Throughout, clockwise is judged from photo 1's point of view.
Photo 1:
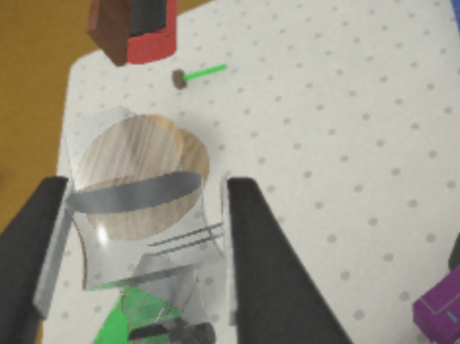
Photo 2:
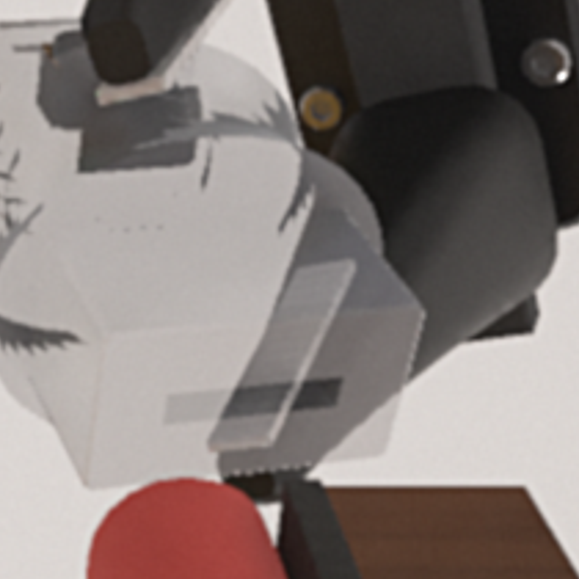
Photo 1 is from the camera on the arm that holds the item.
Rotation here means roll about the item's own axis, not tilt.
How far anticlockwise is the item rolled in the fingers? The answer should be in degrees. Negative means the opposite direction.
+21
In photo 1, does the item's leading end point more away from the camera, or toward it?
Away
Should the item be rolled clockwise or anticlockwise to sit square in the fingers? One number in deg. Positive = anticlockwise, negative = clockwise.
-21
